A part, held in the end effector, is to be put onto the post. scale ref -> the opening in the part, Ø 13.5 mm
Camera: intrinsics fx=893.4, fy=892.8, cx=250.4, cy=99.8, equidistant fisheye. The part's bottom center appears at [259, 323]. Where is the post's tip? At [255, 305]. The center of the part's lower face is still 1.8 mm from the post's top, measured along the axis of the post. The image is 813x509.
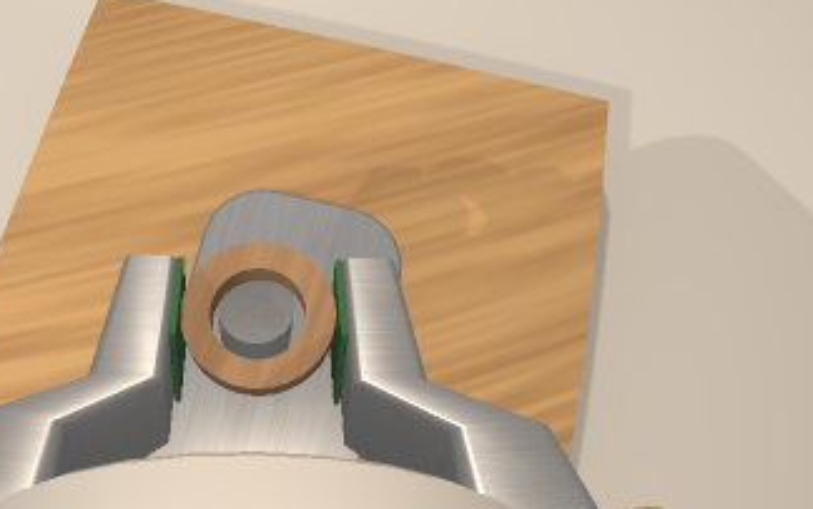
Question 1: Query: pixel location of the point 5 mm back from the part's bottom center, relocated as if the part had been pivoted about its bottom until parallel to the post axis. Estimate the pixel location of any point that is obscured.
[259, 314]
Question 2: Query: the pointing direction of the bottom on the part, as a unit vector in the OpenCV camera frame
[0.05, 0.52, 0.85]
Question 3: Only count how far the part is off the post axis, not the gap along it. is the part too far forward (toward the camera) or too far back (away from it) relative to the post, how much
too far forward, 3 mm
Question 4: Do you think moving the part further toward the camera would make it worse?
Yes
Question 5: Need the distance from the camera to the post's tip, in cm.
13.3 cm
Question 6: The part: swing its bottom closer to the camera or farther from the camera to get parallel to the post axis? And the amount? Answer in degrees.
farther, 2.4°
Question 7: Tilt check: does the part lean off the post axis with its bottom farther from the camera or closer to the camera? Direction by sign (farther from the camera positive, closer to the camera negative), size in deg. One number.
-2.4
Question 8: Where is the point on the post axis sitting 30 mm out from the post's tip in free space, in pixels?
[256, 236]
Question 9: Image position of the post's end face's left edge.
[216, 305]
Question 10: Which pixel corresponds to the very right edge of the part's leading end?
[334, 323]
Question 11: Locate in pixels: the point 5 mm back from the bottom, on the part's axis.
[257, 313]
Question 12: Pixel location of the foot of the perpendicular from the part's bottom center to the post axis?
[255, 302]
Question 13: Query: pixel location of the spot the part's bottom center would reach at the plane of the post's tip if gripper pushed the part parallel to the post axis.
[259, 326]
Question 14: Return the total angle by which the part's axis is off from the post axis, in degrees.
3.6°
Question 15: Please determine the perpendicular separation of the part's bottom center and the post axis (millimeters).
3 mm
